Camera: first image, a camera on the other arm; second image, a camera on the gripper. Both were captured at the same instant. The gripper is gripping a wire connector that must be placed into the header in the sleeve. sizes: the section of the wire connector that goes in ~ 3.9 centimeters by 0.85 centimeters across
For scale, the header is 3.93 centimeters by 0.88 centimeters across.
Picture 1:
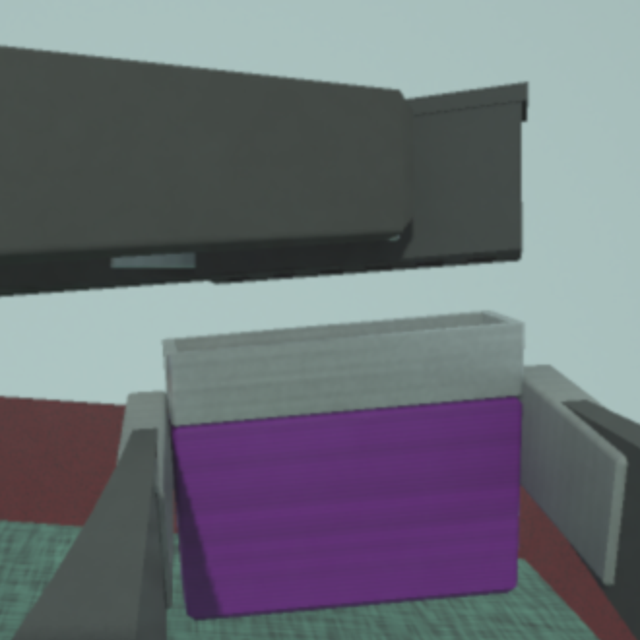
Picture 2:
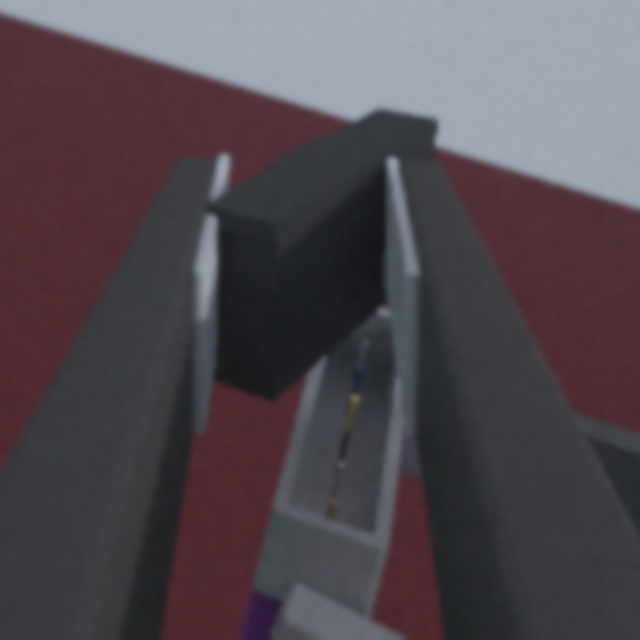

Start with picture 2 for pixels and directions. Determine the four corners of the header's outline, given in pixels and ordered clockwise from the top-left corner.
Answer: x=339, y=301, x=404, y=322, x=374, y=535, x=288, y=505
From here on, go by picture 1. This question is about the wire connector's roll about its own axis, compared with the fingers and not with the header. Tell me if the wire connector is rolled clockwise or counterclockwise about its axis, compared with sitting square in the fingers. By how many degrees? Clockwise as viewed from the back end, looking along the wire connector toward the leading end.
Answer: 30.2° clockwise
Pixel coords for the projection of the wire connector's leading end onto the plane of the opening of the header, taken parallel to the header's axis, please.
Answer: x=355, y=323
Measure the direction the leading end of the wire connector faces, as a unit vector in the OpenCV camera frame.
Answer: [0.03, 1.00, 0.05]
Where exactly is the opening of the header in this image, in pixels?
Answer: x=335, y=331
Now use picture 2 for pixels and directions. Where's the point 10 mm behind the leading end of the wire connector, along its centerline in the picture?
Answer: x=333, y=231
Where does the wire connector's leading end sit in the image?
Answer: x=332, y=316
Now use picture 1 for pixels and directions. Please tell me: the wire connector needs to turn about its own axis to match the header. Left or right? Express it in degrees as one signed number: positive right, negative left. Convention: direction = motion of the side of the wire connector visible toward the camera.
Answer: 22.0
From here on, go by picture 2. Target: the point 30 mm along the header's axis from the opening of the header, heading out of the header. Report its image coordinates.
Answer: x=417, y=155
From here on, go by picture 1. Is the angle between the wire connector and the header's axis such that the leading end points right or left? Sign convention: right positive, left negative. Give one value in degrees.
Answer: -0.4
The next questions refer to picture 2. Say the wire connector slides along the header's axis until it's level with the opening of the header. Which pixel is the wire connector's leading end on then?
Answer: x=318, y=369
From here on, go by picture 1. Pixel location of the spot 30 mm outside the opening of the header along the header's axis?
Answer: x=328, y=68
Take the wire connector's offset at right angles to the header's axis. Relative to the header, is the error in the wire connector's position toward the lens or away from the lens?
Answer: Away from the lens
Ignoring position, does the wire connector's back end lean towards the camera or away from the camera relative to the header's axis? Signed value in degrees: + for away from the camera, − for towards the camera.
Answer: 13.9
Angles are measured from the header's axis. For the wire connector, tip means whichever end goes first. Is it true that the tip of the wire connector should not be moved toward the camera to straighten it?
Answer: Yes
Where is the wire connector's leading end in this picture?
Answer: x=354, y=269
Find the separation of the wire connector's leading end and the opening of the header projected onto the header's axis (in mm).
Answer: 6.7
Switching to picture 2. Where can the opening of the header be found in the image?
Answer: x=354, y=401
